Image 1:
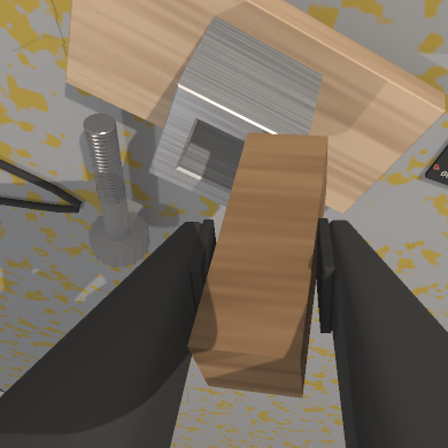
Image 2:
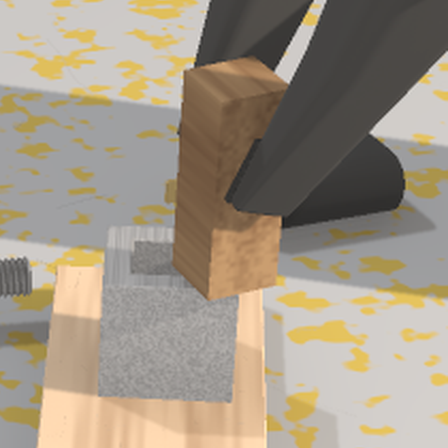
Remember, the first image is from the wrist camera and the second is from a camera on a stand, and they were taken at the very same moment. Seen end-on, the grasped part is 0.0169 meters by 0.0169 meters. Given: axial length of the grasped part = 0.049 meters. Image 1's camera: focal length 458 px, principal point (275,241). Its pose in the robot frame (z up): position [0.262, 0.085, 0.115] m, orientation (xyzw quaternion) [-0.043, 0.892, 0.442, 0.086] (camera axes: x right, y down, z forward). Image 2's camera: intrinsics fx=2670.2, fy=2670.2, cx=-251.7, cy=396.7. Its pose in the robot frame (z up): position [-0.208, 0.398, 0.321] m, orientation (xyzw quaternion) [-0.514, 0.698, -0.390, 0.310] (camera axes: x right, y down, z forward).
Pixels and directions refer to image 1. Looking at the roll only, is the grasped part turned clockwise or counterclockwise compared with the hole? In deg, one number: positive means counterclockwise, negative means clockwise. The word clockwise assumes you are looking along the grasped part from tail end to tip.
29
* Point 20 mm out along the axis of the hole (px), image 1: (196,225)
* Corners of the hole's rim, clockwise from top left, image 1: (197,120), (267,155), (240,197), (178,168)

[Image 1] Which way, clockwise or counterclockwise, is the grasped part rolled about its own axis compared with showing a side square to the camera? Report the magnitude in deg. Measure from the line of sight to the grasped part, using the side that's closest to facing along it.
10 degrees counterclockwise
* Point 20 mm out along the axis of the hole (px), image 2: (175,177)
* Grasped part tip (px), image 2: (223,275)
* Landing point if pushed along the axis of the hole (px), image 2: (222,286)
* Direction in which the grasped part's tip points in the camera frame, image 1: [0.15, -0.80, 0.59]
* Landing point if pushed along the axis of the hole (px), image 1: (291,155)

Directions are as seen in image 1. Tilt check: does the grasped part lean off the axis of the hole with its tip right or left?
Left

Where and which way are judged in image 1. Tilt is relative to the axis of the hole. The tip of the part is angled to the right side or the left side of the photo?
It is angled to the left side.
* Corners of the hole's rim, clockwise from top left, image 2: (134,238), (209,241), (209,276), (132,272)

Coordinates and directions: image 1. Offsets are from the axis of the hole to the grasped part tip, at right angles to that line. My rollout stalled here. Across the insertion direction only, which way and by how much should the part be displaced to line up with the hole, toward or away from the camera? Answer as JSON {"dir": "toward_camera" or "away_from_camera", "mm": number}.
{"dir": "away_from_camera", "mm": 9.2}

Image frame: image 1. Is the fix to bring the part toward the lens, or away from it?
Away from the lens, 9.2 mm.
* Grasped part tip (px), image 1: (289,164)
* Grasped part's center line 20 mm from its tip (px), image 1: (275,234)
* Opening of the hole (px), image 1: (220,162)
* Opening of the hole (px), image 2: (171,256)
